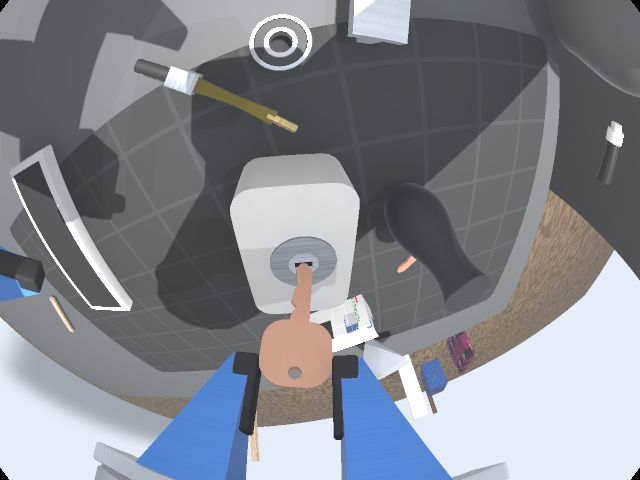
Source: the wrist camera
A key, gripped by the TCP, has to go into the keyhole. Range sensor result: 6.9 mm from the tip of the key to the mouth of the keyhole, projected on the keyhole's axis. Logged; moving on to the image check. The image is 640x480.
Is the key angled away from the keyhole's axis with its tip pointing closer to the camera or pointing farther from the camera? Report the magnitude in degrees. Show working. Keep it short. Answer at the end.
If it were straight, the key would be seen about 45° from end-on
It's seen about 52° from end-on
Its rear end leans 52 - 45 = 7° farther from the camera, so its tip points closer to the camera
=> 7 degrees closer
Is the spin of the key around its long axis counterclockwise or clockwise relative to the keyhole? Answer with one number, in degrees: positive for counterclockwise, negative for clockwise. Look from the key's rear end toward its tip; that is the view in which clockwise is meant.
-6
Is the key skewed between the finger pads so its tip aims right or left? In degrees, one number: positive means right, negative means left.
2
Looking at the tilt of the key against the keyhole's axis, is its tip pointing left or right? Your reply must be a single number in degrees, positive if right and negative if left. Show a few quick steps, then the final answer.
Tip at [303, 265]
30 mm back along its center line: [297, 338]
If it were straight, that would be at [313, 333]
The difference has a component of 16.3 px left
At about 3.23 px/mm, that's 16.3 / 3.23 = 5.0 mm
Its rear end leans asin(5.0 / 30) = 10° that way, so its tip points right
=> 10
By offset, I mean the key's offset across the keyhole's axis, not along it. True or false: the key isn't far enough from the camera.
True
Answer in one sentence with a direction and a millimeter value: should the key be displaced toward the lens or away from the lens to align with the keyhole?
It should be displaced 6.6 mm away from the lens.
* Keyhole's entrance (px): [303, 264]
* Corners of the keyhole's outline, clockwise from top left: [294, 262], [312, 261], [312, 265], [295, 267]
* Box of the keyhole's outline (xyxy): [294, 261, 312, 267]
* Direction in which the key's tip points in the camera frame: [0.03, -0.72, 0.70]
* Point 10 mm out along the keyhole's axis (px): [305, 282]
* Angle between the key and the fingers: 11 degrees
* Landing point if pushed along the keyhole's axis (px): [302, 252]
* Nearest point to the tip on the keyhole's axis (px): [305, 276]
